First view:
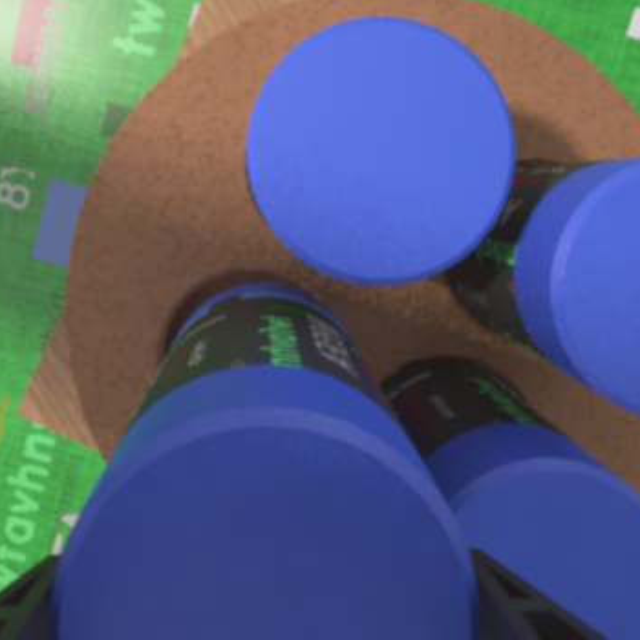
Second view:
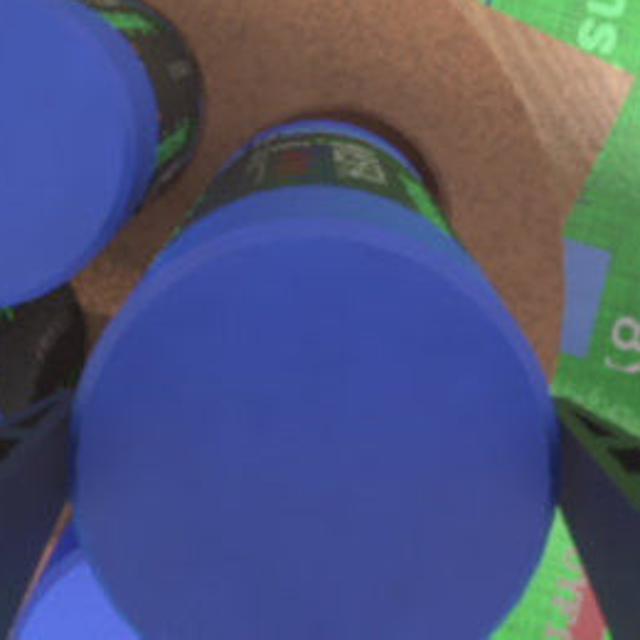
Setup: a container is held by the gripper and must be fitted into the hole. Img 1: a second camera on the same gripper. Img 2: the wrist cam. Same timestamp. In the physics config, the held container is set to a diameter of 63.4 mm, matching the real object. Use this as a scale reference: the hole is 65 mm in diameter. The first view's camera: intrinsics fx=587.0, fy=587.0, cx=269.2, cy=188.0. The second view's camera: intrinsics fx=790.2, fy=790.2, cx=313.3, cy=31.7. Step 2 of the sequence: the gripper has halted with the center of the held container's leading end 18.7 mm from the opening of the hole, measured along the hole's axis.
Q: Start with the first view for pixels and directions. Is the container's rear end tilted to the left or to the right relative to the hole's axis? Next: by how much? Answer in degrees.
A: 0°

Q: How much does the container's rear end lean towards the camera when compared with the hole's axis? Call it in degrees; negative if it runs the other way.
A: 0

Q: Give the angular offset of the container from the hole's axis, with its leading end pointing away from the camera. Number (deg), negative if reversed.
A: 0
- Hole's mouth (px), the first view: [250, 359]
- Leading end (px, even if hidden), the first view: [263, 376]
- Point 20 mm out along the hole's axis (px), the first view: [249, 377]
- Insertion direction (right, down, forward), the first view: [-0.01, 0.00, 1.00]
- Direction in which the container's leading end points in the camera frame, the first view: [-0.01, -0.01, 1.00]
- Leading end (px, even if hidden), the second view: [316, 238]
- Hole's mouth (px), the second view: [333, 221]
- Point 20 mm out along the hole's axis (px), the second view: [334, 240]
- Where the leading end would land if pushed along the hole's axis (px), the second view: [316, 220]
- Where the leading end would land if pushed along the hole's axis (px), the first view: [263, 360]
